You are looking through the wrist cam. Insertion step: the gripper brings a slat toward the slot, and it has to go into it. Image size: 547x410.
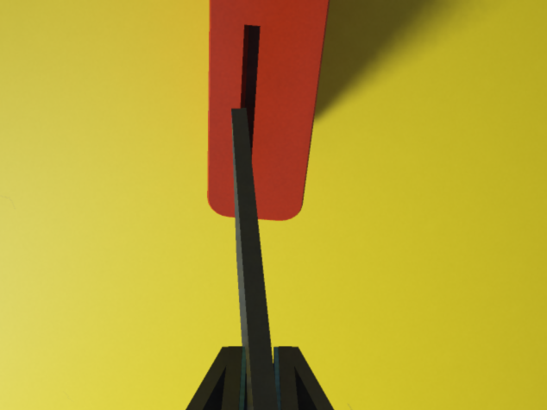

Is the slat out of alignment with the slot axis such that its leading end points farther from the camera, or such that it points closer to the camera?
closer
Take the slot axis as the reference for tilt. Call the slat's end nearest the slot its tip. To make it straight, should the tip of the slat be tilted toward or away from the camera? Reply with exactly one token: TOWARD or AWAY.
AWAY
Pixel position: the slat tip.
(240, 190)
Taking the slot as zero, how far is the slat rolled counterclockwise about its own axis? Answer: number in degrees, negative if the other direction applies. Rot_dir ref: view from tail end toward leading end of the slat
3
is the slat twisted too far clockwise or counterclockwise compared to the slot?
counterclockwise
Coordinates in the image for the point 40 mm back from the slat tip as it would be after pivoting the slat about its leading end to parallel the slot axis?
(223, 342)
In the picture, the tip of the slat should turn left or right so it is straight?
right
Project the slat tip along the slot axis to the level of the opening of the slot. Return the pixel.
(245, 146)
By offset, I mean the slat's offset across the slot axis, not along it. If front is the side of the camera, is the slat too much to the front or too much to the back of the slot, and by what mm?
Too much to the back, 8.0 mm.
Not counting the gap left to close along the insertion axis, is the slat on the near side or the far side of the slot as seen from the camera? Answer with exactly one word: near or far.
far
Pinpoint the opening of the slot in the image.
(247, 115)
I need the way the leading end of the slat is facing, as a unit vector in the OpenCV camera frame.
[-0.09, -0.68, 0.73]
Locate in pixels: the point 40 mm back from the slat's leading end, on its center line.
(253, 357)
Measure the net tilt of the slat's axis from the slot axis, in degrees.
9°
